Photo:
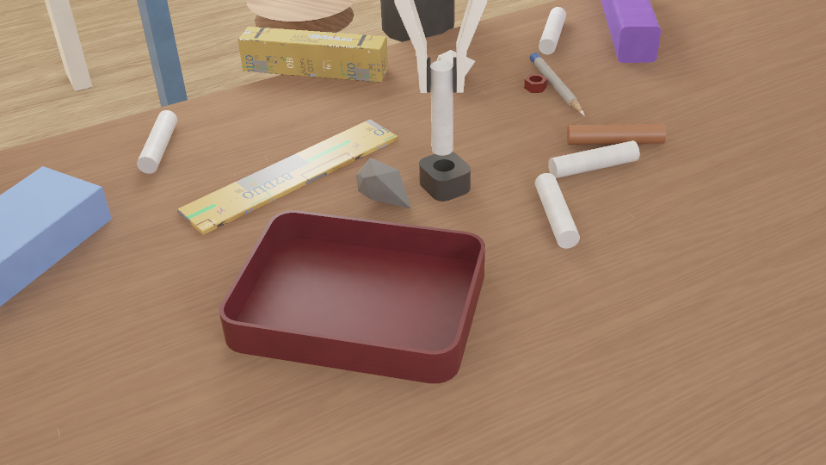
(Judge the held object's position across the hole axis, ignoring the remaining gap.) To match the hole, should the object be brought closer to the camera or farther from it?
Closer

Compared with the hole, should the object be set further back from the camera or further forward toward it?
Further forward
